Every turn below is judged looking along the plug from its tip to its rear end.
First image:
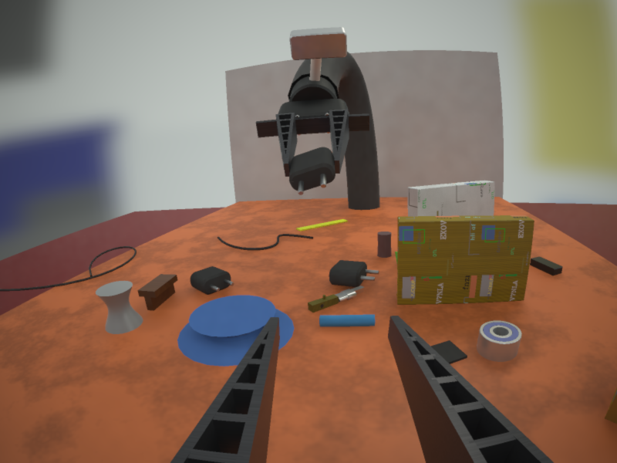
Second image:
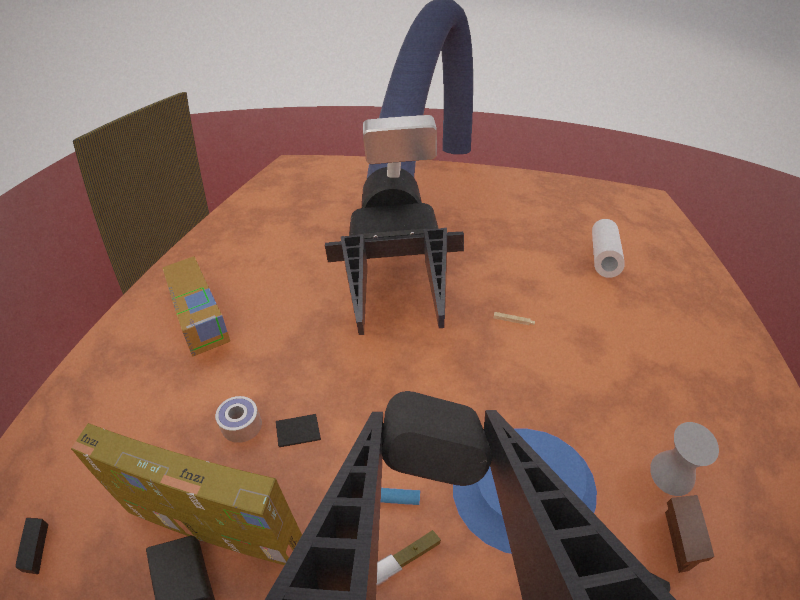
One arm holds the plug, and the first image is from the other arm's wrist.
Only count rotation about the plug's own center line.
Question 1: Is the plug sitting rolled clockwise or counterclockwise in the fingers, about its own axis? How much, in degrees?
Counterclockwise, 17 deg
